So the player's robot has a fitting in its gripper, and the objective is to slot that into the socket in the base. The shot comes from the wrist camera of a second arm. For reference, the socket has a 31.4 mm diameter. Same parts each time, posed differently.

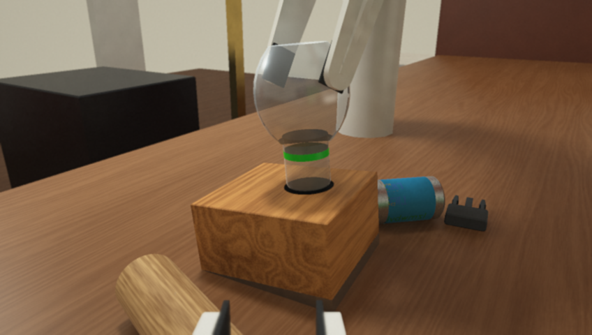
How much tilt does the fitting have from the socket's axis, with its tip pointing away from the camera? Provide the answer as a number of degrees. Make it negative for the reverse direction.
0
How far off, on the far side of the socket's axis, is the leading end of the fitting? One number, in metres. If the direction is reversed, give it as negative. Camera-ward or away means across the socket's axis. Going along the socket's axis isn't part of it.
0.0000
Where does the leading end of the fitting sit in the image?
(308, 183)

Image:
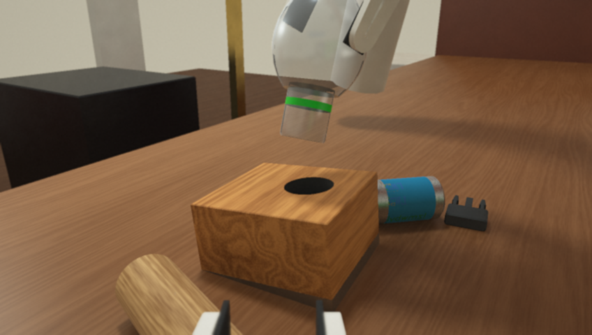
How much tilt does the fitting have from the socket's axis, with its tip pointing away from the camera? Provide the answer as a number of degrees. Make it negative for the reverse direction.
-14
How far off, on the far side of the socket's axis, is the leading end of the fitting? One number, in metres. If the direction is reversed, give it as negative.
-0.0014
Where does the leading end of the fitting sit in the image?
(302, 139)

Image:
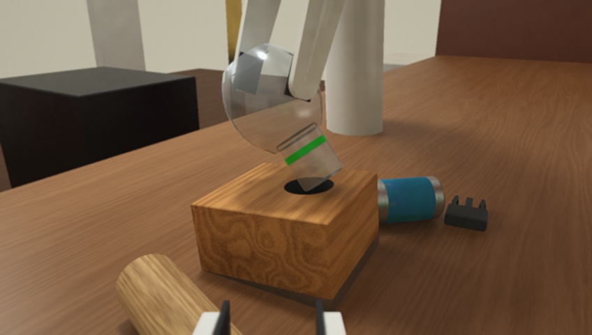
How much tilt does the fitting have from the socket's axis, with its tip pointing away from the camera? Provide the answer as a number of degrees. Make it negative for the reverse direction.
-16
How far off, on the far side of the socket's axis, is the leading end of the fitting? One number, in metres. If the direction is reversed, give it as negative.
-0.0110
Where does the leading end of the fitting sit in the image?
(324, 179)

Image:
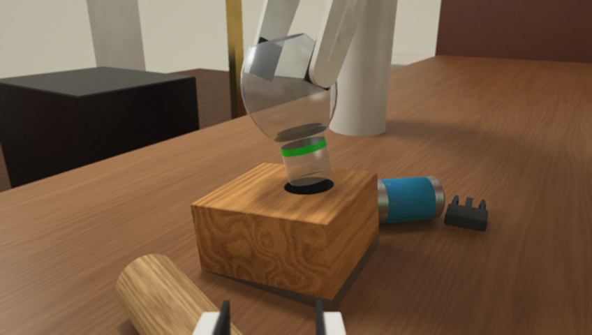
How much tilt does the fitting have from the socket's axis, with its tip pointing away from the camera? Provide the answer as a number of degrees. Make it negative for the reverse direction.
-4
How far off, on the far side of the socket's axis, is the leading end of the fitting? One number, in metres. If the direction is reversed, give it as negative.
-0.0020
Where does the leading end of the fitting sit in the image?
(311, 178)

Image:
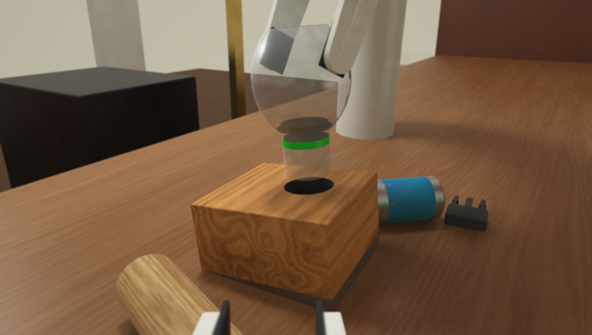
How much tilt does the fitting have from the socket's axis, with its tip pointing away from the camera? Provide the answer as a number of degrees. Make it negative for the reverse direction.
0
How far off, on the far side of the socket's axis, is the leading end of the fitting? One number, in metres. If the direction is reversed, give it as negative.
-0.0073
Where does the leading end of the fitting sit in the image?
(308, 173)

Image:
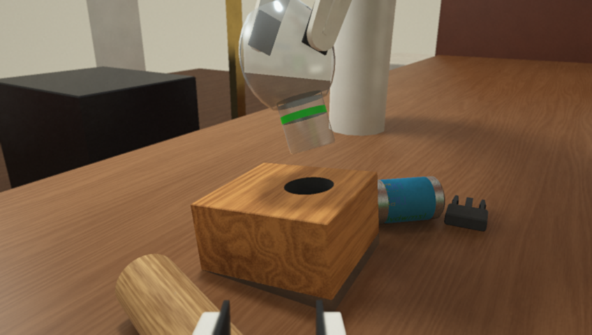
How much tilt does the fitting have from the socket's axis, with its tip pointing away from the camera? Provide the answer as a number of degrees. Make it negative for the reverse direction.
-15
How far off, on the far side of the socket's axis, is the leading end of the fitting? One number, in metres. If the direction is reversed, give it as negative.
-0.0046
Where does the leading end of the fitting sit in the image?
(313, 148)

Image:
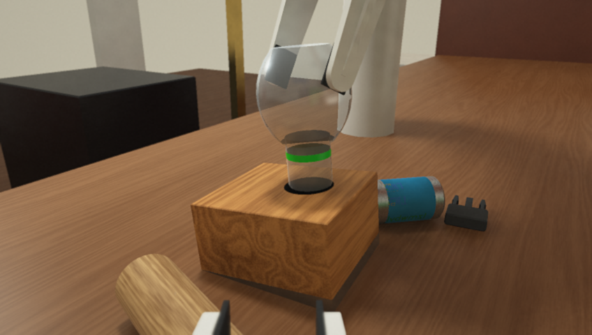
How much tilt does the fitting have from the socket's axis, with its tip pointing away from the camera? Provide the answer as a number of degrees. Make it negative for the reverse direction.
0
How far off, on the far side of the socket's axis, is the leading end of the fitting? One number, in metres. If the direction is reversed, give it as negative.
0.0023
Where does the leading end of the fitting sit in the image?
(310, 183)

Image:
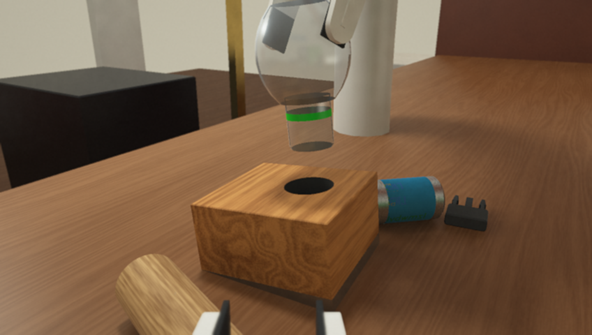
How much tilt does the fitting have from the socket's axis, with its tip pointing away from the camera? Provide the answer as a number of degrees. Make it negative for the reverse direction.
-2
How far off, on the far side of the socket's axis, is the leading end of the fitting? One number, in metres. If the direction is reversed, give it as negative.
0.0063
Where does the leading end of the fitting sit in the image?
(312, 146)
